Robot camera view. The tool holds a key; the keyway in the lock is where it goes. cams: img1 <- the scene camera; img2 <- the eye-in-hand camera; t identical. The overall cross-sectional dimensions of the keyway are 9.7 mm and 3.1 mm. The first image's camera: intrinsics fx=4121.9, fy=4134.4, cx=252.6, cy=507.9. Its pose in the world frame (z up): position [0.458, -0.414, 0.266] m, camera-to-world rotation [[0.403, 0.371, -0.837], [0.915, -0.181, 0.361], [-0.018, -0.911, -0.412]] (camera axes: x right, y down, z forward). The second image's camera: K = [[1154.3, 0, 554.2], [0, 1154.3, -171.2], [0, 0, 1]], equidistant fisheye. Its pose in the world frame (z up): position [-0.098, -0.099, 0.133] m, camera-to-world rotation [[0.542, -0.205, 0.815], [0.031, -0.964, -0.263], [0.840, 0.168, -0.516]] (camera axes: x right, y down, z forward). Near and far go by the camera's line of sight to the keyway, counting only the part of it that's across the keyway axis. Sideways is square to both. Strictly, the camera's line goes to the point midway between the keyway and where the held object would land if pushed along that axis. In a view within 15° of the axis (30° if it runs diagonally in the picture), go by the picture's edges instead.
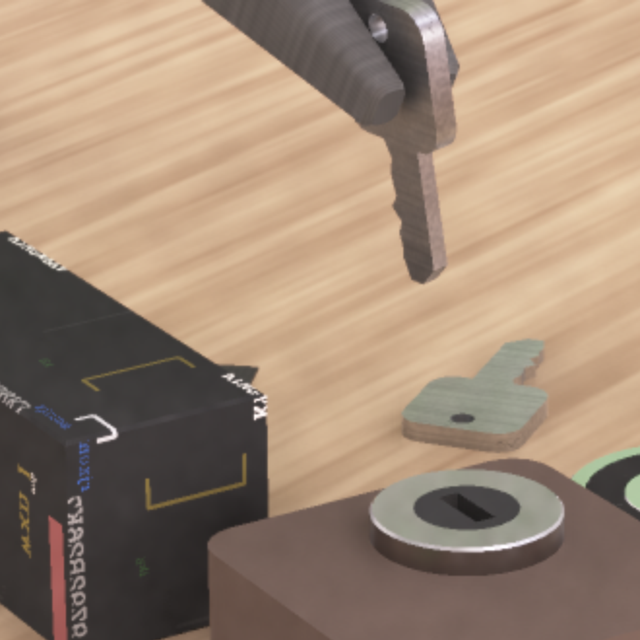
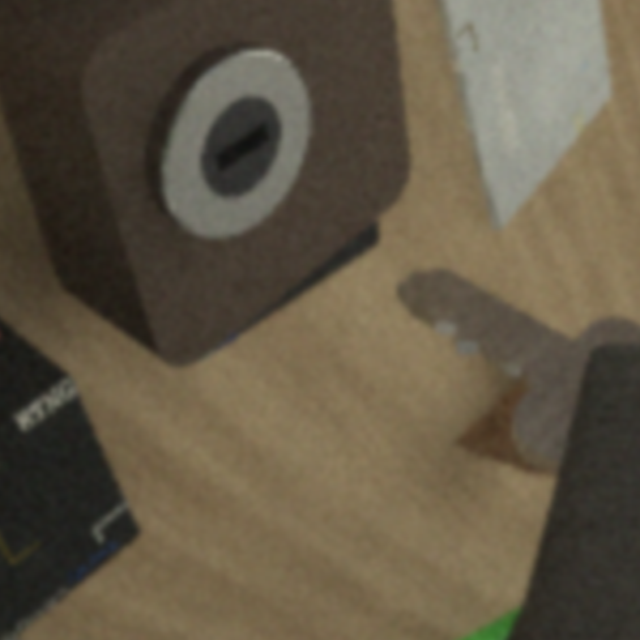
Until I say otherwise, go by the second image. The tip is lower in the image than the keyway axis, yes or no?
Yes
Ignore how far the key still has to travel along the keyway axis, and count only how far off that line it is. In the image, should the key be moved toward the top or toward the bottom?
Top
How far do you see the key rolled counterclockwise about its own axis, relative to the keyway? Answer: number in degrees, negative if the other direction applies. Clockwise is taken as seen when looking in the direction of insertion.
5
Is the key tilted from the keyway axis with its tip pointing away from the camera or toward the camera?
Toward
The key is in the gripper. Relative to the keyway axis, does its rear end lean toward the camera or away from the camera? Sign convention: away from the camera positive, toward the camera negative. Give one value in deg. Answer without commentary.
5
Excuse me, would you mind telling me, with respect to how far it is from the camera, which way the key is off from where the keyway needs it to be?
Too near the camera
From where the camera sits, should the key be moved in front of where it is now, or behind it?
behind
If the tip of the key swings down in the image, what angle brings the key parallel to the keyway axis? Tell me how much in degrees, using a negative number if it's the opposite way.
6
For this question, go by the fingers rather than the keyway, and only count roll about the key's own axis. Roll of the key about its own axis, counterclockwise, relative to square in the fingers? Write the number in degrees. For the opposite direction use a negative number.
0
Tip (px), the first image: (424, 279)
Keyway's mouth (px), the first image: (466, 507)
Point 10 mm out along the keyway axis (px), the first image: (467, 441)
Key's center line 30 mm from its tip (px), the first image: (395, 75)
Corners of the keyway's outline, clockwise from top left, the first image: (438, 498), (457, 493), (495, 517), (476, 522)
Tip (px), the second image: (404, 284)
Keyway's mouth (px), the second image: (242, 147)
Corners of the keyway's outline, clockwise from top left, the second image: (214, 155), (265, 121), (269, 139), (218, 174)
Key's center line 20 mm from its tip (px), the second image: (545, 369)
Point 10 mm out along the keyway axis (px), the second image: (294, 173)
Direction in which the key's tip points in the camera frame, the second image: [-0.83, -0.30, 0.48]
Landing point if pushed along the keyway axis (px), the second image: (215, 188)
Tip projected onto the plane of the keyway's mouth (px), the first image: (424, 498)
